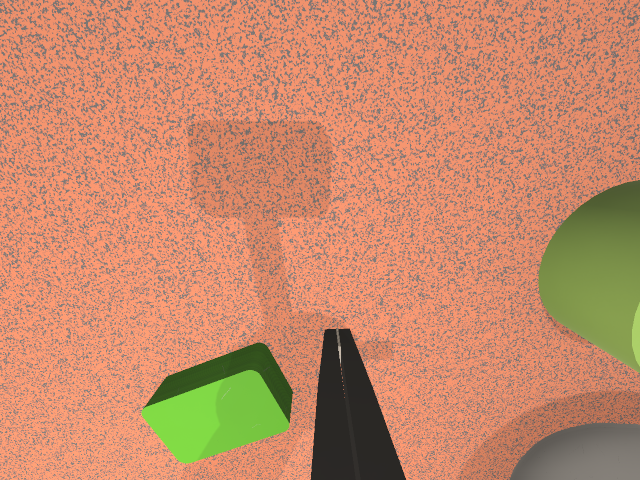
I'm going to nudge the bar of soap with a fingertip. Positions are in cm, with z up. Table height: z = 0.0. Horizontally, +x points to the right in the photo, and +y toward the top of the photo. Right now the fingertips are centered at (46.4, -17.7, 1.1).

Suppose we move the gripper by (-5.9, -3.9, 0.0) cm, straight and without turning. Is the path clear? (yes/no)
no

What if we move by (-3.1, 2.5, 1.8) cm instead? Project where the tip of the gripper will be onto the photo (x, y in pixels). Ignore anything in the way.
(280, 316)
